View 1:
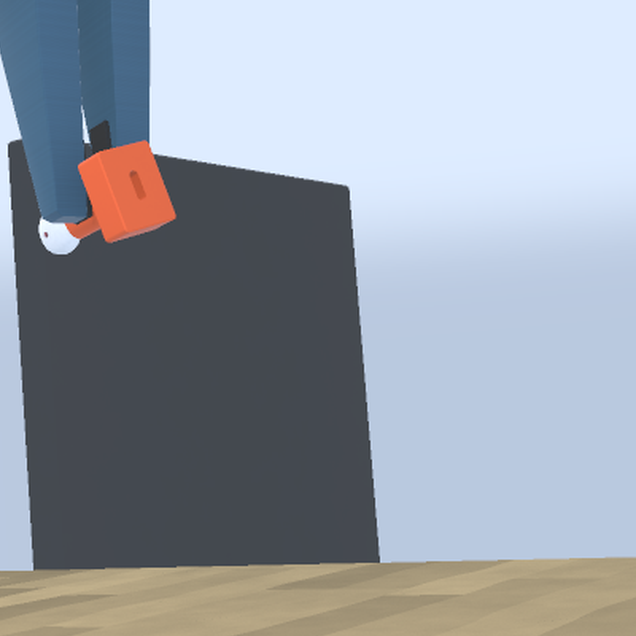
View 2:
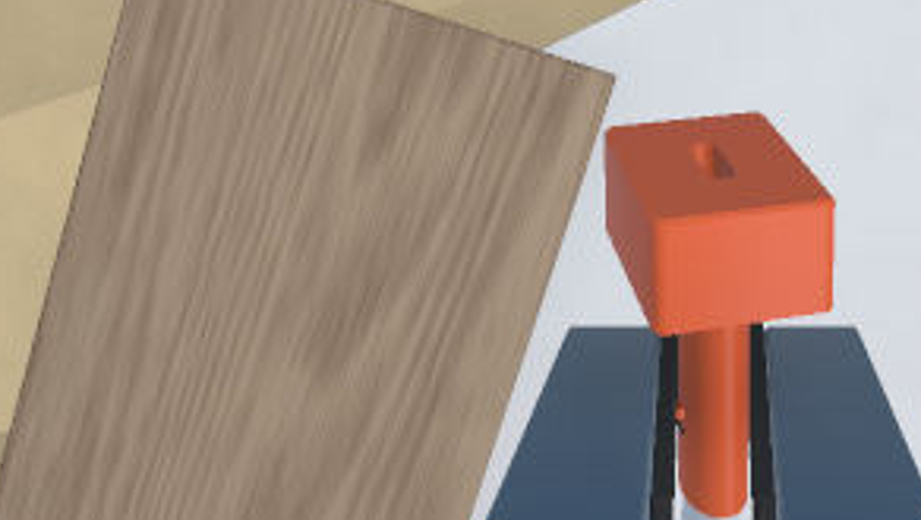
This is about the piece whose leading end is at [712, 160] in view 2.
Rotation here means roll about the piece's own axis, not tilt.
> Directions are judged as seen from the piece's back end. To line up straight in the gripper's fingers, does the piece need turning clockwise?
no

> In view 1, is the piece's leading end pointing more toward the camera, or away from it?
toward
